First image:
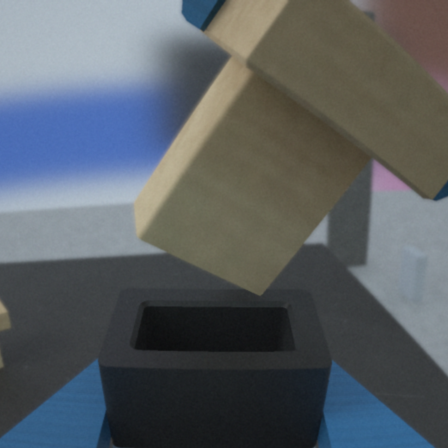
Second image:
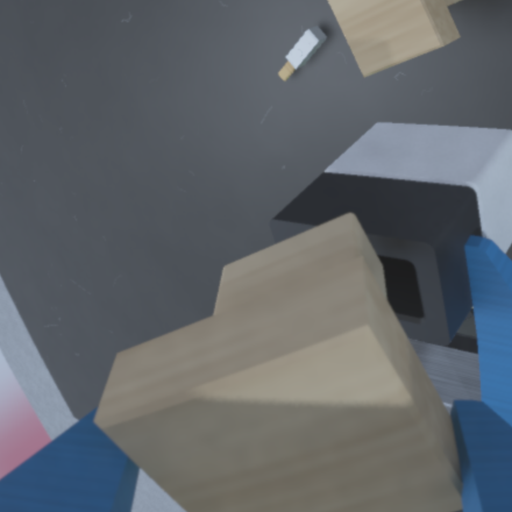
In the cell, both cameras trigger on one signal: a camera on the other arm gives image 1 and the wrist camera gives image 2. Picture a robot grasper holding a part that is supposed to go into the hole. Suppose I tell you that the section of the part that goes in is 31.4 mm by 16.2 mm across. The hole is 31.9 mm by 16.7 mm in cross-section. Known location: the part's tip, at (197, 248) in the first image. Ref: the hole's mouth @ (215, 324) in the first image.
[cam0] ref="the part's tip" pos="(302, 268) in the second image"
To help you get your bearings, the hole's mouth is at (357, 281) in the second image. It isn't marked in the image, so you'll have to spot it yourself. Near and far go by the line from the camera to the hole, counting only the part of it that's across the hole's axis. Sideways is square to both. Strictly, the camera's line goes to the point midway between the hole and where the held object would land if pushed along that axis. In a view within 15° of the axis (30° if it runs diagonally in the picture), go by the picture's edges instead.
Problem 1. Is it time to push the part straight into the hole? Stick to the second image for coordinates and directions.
Not yet. Swing the part's back end 23° to the left and 25° away from the viewer, pivoting on its tip. Roll it 13° clockwise, as seen from its back end. Move the part 11.1 mm to the right and 5.7 mm away from the viewer. Then guide it straight in.
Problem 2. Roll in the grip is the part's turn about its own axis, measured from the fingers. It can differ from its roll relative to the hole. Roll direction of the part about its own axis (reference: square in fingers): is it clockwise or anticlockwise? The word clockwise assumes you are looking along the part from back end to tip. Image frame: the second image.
anticlockwise
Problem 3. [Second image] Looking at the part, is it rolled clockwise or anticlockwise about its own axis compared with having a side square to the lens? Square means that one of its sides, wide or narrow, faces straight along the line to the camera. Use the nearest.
anticlockwise
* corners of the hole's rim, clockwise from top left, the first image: (144, 302), (287, 303), (297, 348), (133, 347)
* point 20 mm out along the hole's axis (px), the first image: (216, 236)
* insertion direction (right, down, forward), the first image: [0.00, 0.91, 0.42]
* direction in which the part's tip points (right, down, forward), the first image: [-0.55, 0.75, 0.36]
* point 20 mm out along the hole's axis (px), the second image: (309, 337)
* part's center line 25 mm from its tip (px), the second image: (299, 345)
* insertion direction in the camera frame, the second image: [0.55, -0.55, 0.63]
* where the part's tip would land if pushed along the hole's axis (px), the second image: (331, 238)
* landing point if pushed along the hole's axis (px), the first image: (198, 295)
